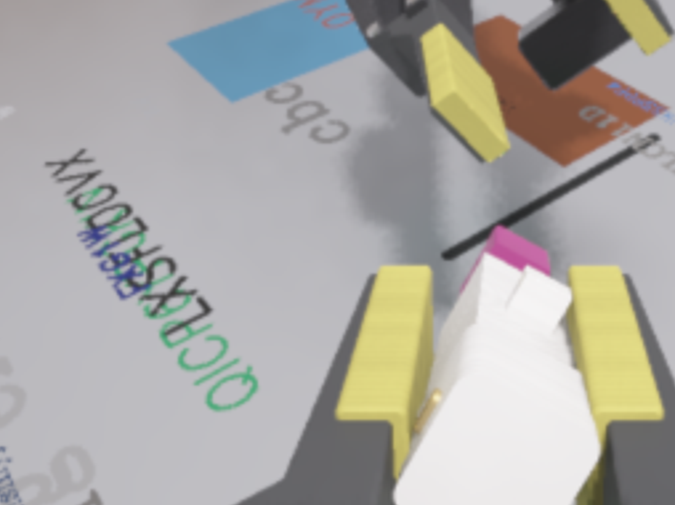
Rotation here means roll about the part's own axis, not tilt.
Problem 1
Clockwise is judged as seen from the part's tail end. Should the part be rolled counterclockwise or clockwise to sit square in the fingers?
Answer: counterclockwise
